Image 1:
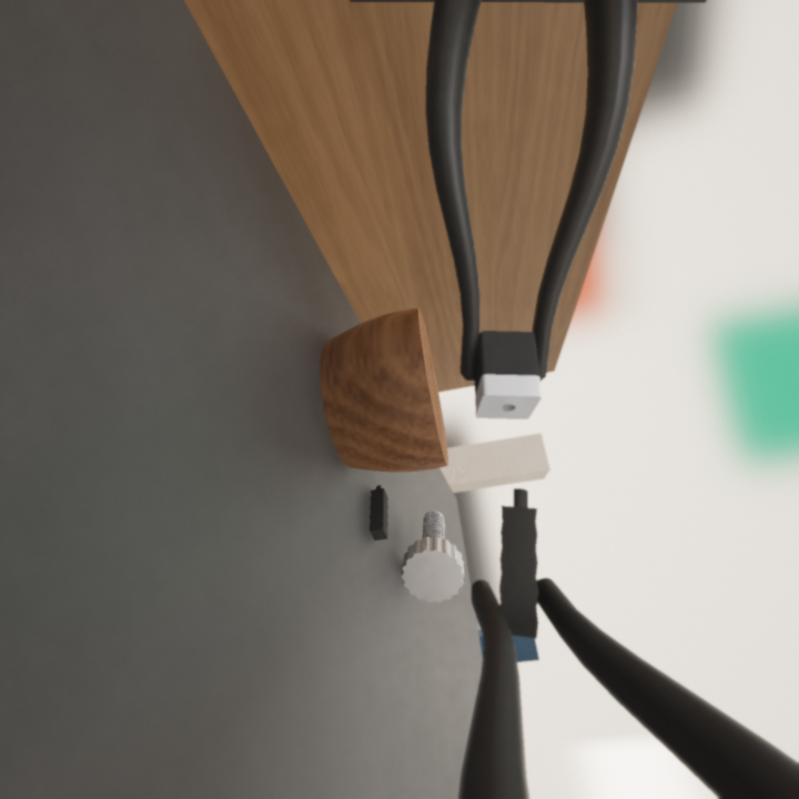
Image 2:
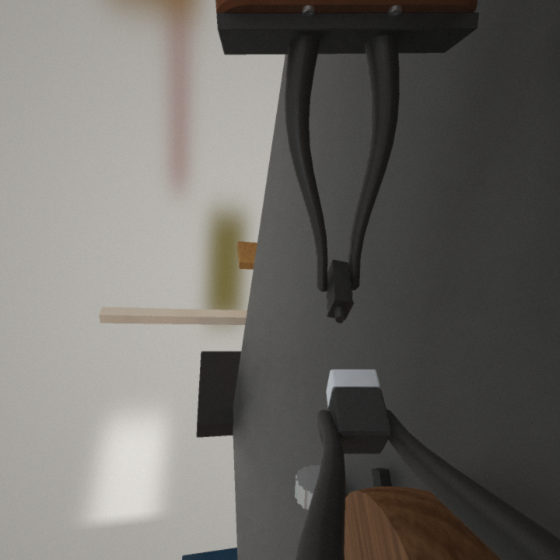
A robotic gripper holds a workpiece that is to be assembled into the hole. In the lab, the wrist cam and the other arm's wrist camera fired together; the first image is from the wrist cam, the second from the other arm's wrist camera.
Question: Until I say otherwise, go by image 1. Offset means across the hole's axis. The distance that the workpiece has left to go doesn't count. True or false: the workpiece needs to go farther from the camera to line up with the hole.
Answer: True
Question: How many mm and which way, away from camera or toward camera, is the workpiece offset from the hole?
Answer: 5.3 mm toward the camera.
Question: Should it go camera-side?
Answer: No.
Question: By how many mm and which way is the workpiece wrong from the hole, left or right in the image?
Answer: 1.6 mm right
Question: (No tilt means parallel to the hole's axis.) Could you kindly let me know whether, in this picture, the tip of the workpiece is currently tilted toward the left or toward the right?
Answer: The tip is tilted toward the right.
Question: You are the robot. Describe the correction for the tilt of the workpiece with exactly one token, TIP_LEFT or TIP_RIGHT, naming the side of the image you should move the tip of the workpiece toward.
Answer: TIP_LEFT
